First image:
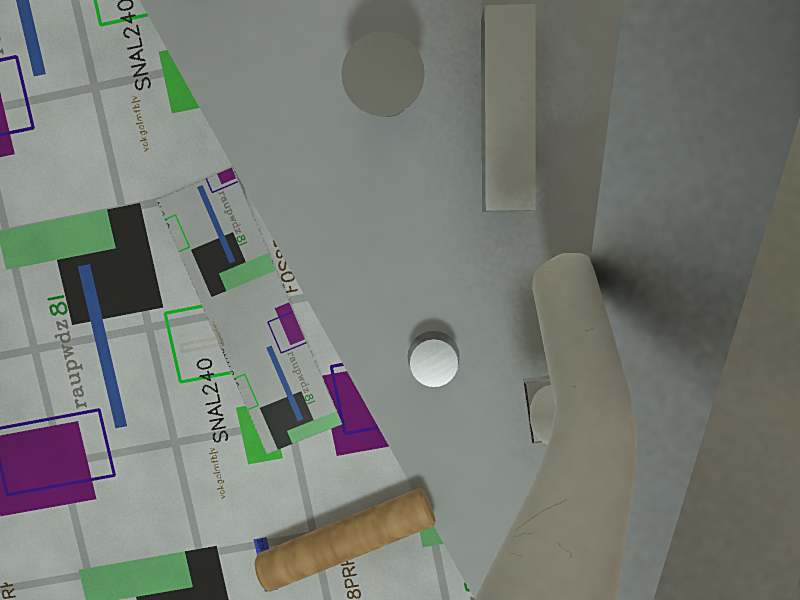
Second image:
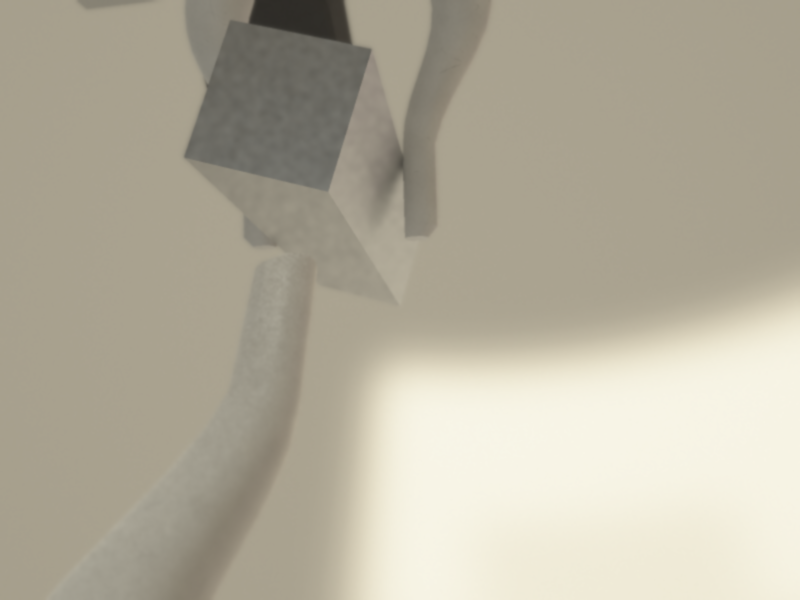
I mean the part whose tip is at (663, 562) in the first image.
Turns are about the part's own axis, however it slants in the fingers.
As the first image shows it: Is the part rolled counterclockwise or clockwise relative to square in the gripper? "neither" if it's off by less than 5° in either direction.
counterclockwise

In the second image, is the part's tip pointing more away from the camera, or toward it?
toward
